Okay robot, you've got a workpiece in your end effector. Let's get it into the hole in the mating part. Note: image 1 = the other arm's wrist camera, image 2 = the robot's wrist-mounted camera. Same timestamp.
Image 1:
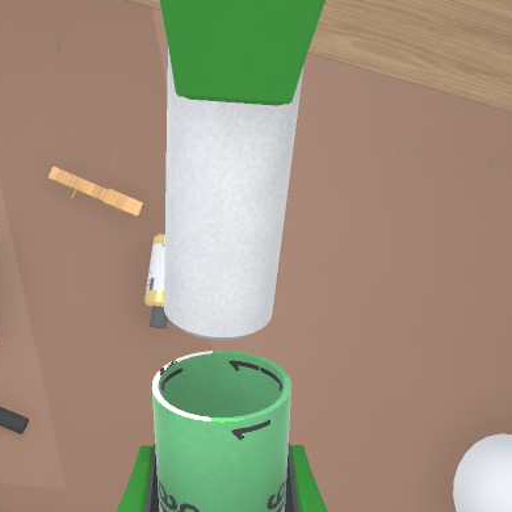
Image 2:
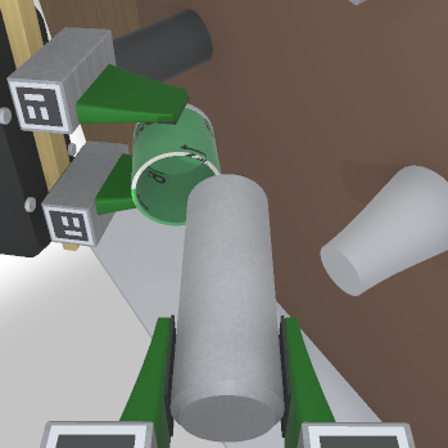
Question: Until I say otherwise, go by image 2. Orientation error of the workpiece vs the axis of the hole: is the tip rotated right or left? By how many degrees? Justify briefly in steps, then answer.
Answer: Tip at (227,200)
50 mm back along its center line: (227,357)
If it were straight, that would be at (255,346)
The difference has a component of 28.5 px left
At about 4.7 px/mm, that's 28.5 / 4.7 = 6.1 mm
Its rear end leans asin(6.1 / 50) = 7° that way, so its tip points right
Answer: 7° right
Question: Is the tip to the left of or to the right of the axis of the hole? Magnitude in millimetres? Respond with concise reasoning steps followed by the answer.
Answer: Tip at (227,200), hole at (177,190)
Gap along the axis ≈ 7.9 mm
Pushed straight in, it lands at (224,184)
Its miss has a component of 47.3 px right
Scale that way ≈ 3.4 px/mm
Offset = 47.3 / 3.4 = 13.9 mm
Answer: 13.9 mm right
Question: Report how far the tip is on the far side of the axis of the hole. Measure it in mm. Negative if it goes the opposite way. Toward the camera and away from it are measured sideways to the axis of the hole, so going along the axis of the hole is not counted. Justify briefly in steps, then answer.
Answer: Image 2: tip at (227,200), hole at (177,190)
Image 1: tip at (217,316), hole at (221,382)
Let g be the gap along the axis, d the offset away from image 2's camera, and s the offset to the right in image 2
s ≈ 13.9 mm
In image 2 it looks 3.9 mm out along the axis: 0.6 g + 0.8 d - 0.06 s = 3.9
In image 1 it looks 13.9 mm out along the axis: 0.86 g + 0.03 d + 0.5 s = 13.9
Solving: g = 8.1 mm, d = -0.1 mm
Answer: -0.1
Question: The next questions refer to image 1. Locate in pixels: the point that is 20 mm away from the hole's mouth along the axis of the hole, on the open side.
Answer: (221,285)
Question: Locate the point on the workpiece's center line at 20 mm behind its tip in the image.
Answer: (223,227)
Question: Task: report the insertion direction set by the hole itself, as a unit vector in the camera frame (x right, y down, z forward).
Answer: [0.00, 0.92, 0.40]
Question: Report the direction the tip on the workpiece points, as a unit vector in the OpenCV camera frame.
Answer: [-0.07, 0.86, 0.50]
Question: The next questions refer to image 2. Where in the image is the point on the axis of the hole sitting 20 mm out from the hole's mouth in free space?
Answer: (180,235)
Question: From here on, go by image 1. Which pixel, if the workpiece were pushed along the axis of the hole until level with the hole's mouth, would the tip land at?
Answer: (217,349)
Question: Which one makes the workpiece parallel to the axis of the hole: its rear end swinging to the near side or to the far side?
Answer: far side
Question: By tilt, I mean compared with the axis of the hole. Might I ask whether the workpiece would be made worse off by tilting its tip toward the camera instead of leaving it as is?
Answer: No
